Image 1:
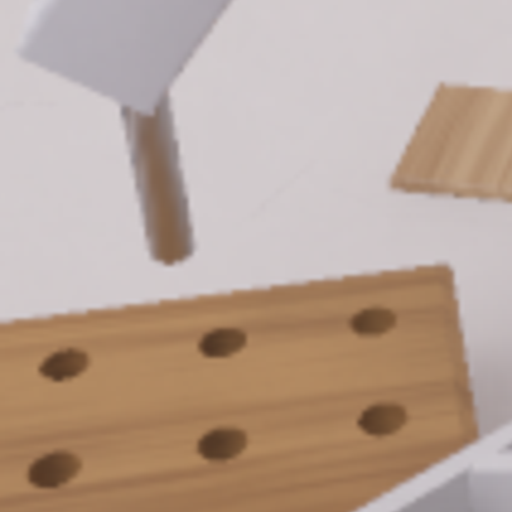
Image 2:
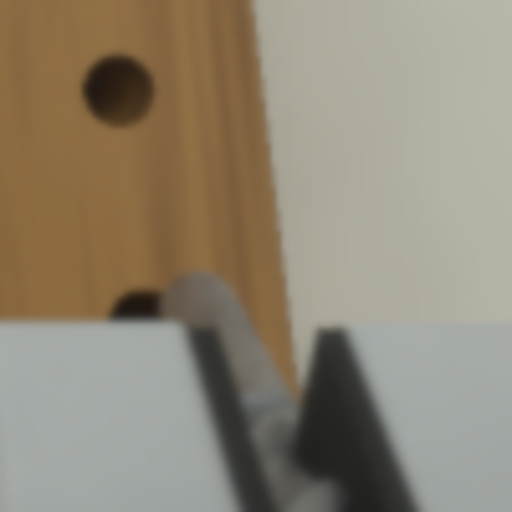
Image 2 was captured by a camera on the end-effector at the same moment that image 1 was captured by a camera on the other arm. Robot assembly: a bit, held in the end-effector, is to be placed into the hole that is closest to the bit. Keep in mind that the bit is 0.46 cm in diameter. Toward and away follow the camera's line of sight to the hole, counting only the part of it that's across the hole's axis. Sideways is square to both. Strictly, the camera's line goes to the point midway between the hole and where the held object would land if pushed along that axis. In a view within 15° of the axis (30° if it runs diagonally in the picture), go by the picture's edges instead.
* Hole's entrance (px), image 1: [222, 342]
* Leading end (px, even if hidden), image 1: [172, 251]
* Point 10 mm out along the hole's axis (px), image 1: [207, 271]
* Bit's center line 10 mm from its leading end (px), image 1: [160, 184]
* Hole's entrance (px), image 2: [144, 326]
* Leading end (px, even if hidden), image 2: [198, 307]
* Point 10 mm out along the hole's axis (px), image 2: [181, 350]
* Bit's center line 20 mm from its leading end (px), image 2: [236, 386]
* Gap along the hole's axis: 12.7 mm
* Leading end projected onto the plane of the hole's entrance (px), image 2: [149, 280]
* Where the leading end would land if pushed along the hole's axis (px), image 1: [193, 342]
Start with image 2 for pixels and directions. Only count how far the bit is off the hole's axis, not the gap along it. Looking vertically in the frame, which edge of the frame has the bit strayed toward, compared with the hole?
The top edge
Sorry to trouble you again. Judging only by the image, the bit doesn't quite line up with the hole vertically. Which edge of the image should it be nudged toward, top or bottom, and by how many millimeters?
Bottom, 2.9 mm
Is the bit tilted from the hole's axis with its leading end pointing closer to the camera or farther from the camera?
Farther
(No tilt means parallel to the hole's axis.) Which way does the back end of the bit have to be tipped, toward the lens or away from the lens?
Away from the lens
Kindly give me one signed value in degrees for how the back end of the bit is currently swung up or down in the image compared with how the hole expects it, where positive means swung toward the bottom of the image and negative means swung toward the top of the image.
+8°
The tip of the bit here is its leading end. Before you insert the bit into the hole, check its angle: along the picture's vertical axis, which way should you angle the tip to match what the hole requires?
Down
